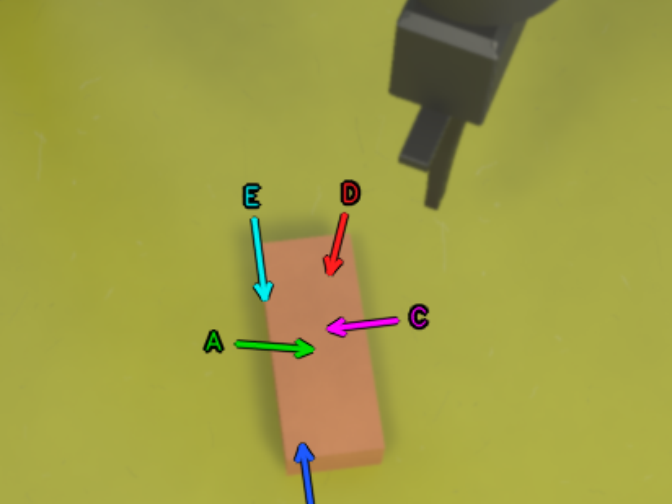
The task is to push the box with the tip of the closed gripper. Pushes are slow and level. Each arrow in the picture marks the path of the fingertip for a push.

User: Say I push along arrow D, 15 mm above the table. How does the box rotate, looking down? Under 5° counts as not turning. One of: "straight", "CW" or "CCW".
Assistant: straight
